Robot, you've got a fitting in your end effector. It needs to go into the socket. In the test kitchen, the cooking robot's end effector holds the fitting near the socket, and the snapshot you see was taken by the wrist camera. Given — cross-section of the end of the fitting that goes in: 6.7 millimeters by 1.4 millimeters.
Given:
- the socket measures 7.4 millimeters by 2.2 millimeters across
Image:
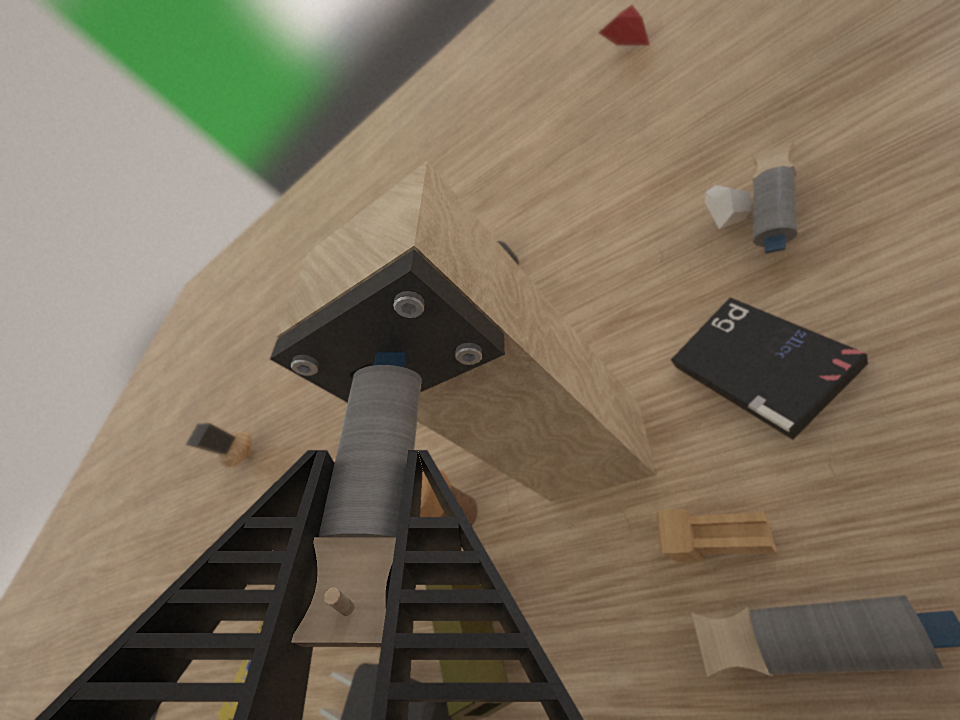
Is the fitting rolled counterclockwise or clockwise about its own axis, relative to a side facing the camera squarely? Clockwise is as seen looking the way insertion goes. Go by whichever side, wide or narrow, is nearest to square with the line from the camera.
counterclockwise
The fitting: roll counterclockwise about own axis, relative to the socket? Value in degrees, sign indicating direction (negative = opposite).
-37
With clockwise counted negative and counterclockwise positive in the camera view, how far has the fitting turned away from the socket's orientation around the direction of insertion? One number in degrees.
-37°
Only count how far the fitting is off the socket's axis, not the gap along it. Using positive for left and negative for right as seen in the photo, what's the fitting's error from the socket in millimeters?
-5.7 mm
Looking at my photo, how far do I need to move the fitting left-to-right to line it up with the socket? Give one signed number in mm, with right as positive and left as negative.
-5.7 mm
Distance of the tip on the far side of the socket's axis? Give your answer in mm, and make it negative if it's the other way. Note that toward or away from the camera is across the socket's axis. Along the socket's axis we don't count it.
-8.2
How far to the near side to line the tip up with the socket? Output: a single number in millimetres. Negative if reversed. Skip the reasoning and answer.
-8.2
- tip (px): (391, 354)
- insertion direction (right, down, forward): [0.01, -0.79, 0.62]
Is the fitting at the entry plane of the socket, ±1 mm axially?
yes
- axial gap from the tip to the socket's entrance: 0.1 mm
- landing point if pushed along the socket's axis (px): (391, 353)
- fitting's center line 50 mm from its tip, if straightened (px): (348, 619)
